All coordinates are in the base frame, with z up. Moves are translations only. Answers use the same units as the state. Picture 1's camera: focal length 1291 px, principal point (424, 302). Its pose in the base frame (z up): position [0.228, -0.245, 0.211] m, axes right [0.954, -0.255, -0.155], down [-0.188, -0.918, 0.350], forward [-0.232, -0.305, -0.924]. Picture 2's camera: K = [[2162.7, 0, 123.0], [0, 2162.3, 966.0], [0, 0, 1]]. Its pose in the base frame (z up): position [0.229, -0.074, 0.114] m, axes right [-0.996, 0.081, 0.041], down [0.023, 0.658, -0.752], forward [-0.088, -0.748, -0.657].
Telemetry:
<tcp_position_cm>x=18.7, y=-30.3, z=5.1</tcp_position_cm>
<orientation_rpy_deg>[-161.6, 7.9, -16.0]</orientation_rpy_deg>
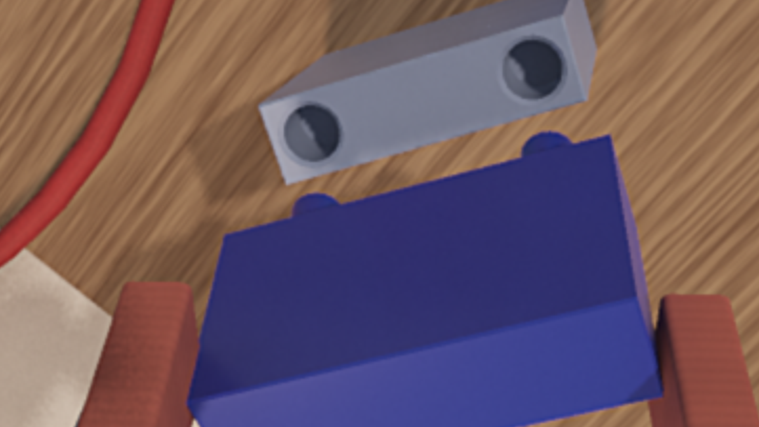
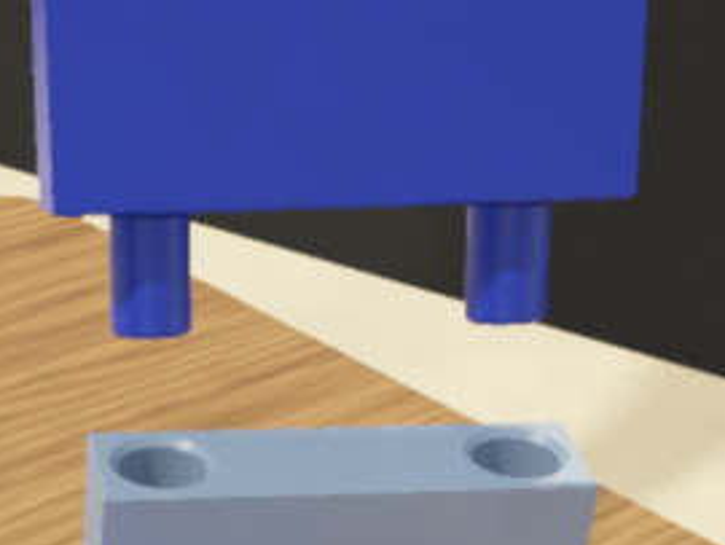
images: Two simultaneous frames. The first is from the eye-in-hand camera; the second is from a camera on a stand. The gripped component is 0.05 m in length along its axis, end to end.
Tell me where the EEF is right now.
x=18.7, y=-30.3, z=5.1

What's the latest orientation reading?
[-161.6, 7.9, -16.0]
